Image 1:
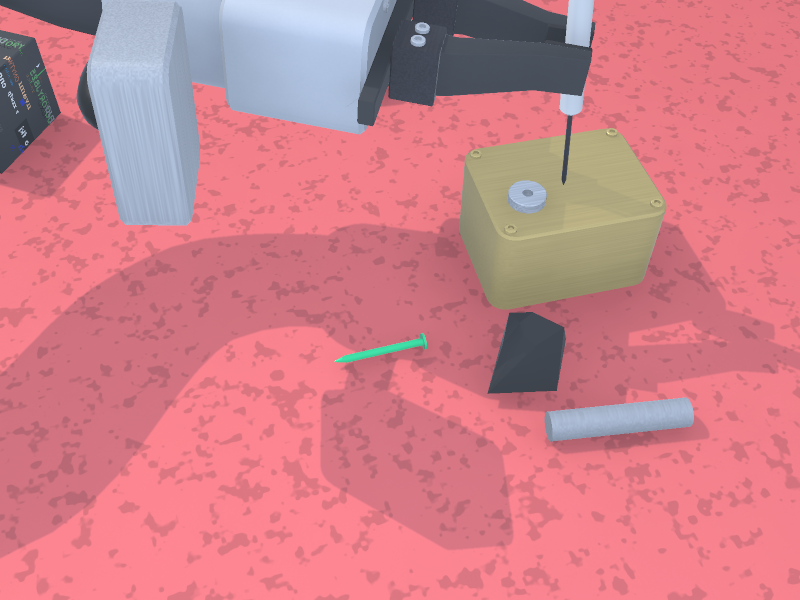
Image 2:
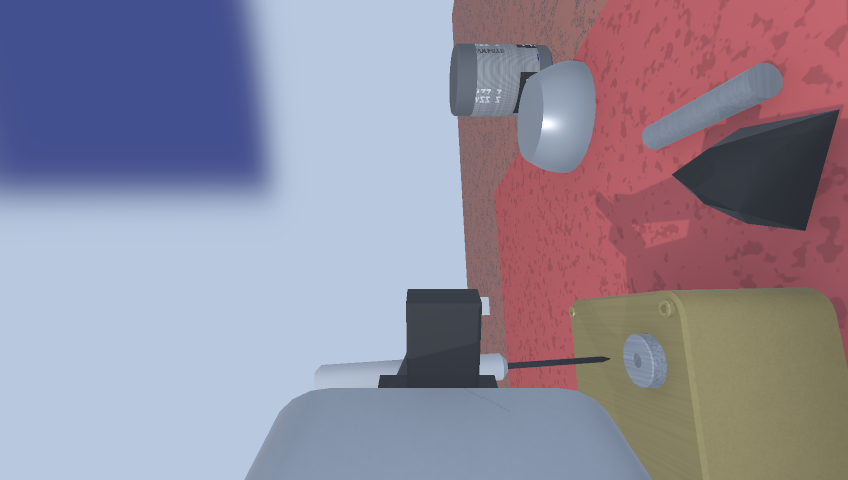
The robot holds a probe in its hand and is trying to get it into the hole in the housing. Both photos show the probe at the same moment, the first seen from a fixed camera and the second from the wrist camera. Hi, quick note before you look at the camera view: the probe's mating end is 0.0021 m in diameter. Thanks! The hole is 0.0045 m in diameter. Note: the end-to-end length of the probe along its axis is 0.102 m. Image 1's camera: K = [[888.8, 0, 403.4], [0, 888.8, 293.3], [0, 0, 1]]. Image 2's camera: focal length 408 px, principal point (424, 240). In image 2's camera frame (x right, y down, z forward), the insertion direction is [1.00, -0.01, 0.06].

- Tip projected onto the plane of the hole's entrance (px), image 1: (563, 185)
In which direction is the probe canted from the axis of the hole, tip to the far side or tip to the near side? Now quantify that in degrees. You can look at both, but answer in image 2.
Far side, 4°
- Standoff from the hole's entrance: 0.02 cm
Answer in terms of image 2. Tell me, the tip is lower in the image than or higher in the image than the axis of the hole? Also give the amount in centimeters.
Higher, 0.09 cm
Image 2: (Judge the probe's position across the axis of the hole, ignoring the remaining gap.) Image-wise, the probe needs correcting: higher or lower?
Lower
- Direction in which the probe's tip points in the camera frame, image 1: [0.06, 0.66, 0.75]
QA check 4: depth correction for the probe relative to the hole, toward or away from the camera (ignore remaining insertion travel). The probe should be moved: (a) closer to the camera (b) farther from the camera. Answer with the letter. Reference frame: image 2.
a
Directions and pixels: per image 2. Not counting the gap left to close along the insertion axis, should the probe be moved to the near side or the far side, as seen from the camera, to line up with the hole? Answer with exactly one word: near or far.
near
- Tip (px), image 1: (563, 184)
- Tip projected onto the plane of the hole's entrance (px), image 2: (610, 358)
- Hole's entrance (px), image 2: (636, 360)
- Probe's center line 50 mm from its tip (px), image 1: (572, 87)
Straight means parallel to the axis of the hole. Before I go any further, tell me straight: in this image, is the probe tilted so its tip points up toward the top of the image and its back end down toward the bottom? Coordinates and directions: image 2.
Yes
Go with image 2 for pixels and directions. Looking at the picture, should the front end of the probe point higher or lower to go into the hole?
lower
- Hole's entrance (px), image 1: (527, 192)
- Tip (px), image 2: (610, 358)
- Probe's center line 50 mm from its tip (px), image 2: (472, 368)
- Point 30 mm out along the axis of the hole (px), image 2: (543, 363)
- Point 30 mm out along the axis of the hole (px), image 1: (536, 137)
